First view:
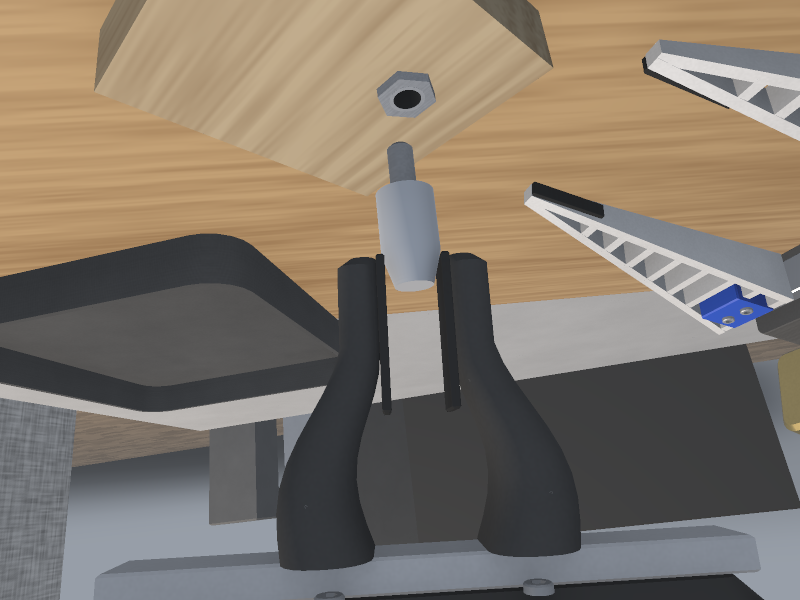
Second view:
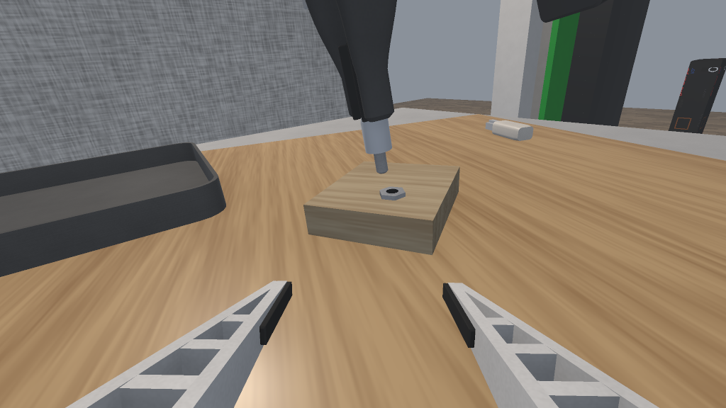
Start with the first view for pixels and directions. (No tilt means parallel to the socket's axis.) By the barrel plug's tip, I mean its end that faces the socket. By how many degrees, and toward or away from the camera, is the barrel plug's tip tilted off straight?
6 degrees, toward the camera.
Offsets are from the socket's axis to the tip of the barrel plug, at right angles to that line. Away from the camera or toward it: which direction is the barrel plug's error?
Away from the camera.
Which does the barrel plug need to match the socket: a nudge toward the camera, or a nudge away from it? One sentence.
It needs a nudge toward the camera.
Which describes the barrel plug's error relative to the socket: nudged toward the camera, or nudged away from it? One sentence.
It's nudged away from the camera.
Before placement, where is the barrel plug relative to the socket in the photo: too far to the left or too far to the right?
It's too far to the left.
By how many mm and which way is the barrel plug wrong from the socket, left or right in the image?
3.1 mm left
